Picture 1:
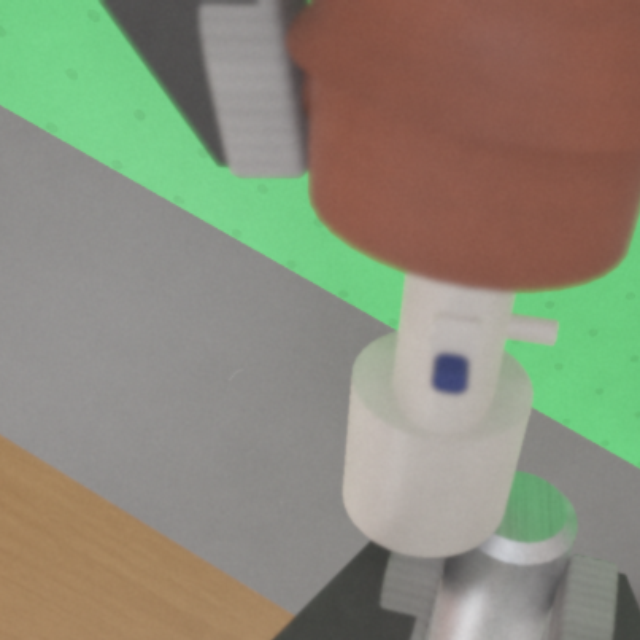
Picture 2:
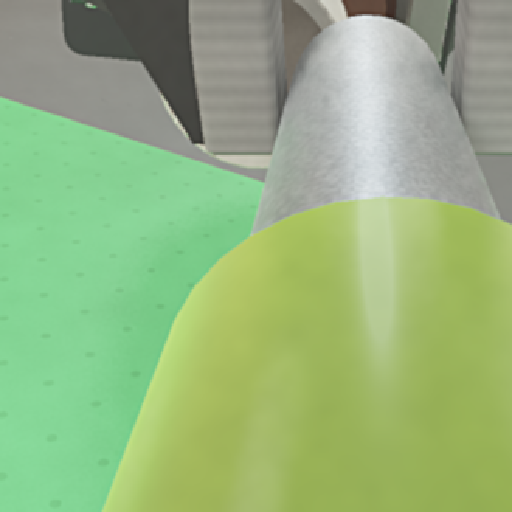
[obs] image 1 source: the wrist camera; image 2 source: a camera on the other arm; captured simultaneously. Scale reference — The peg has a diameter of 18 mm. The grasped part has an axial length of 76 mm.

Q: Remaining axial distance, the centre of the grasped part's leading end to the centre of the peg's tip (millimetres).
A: 0.2 mm
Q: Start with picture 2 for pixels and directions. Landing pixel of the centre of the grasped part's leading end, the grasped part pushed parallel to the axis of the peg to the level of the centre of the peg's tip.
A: x=252, y=75
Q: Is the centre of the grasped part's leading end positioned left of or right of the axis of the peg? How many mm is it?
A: 13.5 mm left
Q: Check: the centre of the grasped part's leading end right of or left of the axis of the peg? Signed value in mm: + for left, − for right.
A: 13.5
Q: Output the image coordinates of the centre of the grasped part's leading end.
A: x=252, y=75
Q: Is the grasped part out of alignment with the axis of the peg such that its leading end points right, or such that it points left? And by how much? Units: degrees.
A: 0°
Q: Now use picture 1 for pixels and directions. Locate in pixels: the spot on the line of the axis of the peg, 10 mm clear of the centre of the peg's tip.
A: x=533, y=455
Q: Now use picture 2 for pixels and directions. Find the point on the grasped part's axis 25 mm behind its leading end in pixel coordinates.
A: x=271, y=33
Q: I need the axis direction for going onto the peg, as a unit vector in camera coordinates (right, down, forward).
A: [0.02, 0.55, -0.83]
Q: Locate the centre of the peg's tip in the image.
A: x=367, y=94
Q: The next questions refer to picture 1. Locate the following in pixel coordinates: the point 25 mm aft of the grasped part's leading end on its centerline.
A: x=448, y=352
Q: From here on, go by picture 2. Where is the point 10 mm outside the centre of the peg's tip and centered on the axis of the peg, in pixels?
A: x=366, y=74
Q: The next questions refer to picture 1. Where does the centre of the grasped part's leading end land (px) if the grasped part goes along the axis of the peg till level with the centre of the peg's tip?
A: x=425, y=495
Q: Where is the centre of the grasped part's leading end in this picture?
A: x=425, y=494
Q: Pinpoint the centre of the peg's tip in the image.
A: x=519, y=505
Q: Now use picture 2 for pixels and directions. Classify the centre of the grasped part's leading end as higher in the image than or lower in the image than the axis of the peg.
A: higher
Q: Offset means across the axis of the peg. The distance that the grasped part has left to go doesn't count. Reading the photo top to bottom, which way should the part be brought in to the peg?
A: Toward the bottom
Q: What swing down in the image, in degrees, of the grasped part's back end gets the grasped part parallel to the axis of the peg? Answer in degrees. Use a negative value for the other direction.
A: 0
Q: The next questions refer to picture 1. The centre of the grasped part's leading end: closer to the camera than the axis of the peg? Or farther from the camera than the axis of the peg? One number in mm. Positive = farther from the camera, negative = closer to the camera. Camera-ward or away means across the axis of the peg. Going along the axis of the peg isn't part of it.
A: -2.0
